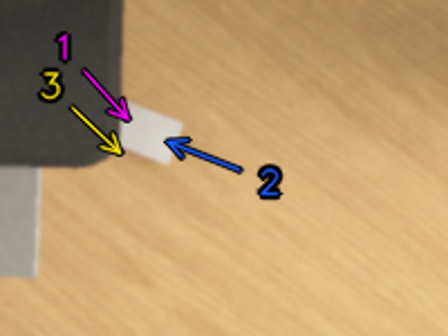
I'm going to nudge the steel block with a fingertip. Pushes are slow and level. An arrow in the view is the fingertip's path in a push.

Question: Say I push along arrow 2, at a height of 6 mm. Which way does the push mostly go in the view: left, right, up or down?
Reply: left

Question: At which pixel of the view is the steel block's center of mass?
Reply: (139, 130)

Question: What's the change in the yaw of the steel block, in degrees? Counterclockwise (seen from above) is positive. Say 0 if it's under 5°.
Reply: 0
